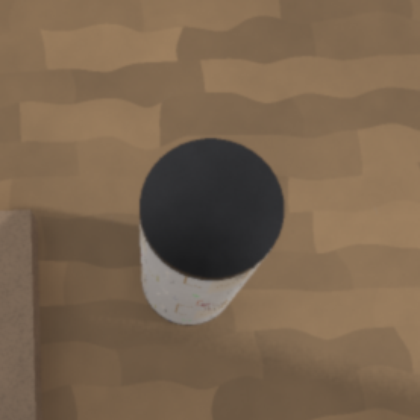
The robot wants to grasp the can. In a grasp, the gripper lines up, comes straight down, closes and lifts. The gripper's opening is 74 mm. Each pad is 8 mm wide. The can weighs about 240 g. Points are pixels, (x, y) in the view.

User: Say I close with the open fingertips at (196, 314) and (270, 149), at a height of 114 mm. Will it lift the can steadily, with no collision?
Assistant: Yes
